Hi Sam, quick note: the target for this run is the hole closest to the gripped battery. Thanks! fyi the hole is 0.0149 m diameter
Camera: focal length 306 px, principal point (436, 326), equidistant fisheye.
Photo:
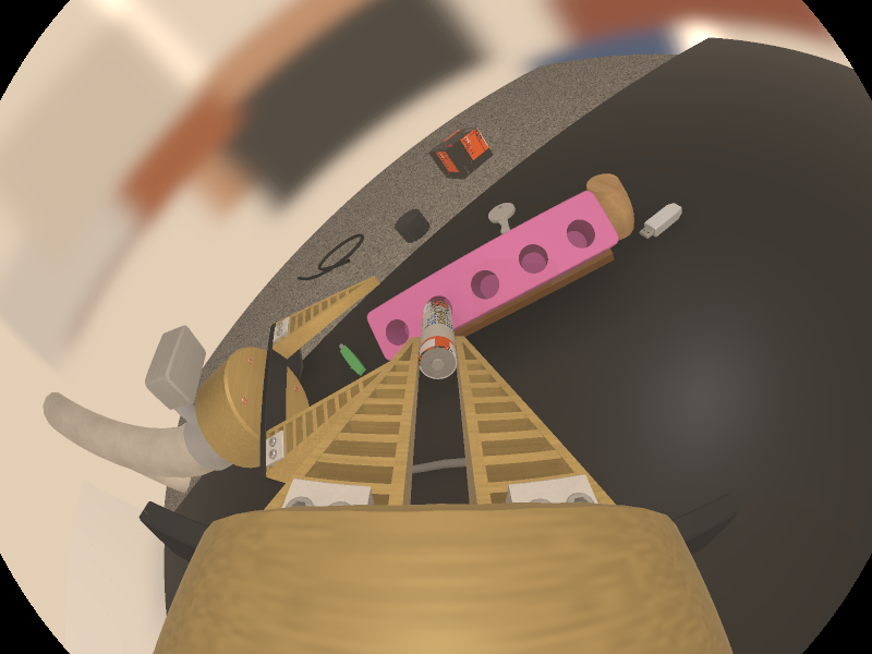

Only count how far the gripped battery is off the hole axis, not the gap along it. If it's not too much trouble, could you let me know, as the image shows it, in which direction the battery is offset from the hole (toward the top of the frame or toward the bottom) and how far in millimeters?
Toward the bottom of the frame, 1.5 mm
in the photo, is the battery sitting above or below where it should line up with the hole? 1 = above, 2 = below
2
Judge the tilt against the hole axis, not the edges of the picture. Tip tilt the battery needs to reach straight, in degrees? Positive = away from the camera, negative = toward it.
-17°
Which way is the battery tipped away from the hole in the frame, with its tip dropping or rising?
rising
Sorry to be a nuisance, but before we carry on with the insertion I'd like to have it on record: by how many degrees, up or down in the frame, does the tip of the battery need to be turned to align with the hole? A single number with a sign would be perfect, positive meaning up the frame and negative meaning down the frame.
-21°
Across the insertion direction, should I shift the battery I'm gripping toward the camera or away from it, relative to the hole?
I should shift it away from the camera.
